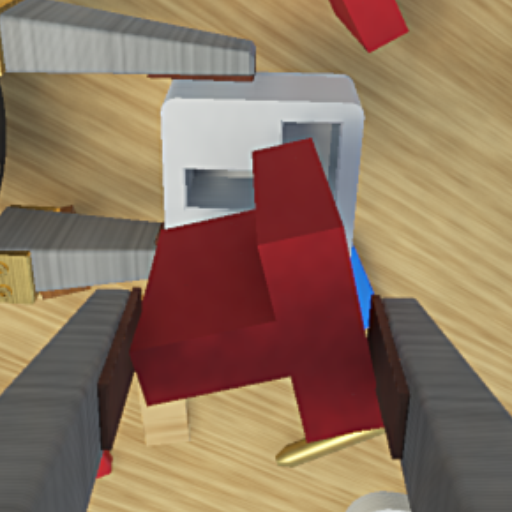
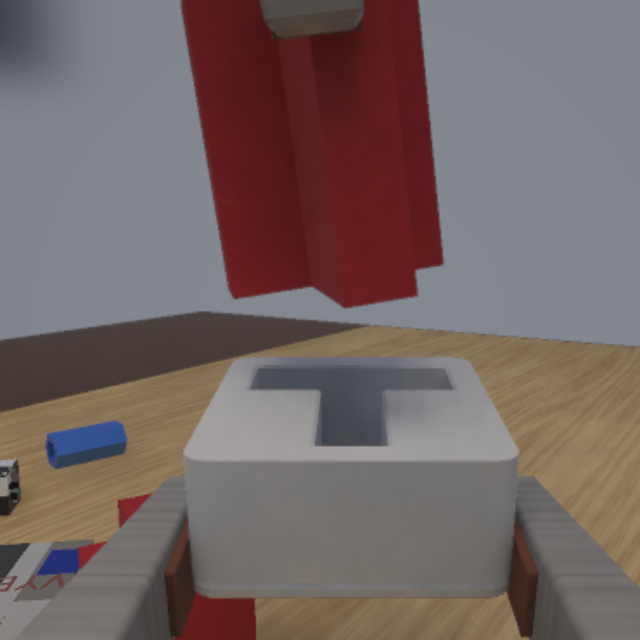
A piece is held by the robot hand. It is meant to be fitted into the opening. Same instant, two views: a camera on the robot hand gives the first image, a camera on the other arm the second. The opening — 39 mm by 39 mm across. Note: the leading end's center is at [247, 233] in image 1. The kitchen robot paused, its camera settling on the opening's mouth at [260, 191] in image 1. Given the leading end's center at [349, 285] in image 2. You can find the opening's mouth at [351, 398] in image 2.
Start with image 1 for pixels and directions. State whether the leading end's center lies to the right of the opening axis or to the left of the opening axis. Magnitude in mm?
2.8 mm left

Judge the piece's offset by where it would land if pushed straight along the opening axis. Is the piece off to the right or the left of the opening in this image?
The left

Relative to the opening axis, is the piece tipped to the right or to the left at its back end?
Right

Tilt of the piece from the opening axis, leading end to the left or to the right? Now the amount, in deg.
2° left

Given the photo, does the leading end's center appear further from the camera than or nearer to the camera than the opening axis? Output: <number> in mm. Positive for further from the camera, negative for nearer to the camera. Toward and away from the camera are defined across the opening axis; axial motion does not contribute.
-0.2

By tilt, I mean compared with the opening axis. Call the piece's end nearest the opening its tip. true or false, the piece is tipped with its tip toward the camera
false

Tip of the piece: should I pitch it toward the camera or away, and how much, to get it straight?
Toward, 7°

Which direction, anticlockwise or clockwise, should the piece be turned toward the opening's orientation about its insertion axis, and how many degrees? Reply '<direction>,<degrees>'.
clockwise,14

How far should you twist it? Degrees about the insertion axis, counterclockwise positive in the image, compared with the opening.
-14
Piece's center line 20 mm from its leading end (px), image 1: [248, 272]
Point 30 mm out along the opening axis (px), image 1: [258, 254]
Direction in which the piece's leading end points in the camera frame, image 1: [-0.02, -0.31, 0.95]
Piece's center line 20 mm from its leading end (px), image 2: [334, 164]
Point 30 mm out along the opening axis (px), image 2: [351, 232]
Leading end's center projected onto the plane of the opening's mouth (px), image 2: [349, 404]
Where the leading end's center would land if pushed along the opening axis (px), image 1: [249, 190]

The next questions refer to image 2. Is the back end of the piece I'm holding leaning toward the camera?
No.

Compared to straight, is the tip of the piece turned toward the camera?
Yes

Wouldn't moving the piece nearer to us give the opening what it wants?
No

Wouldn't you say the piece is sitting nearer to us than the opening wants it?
Yes
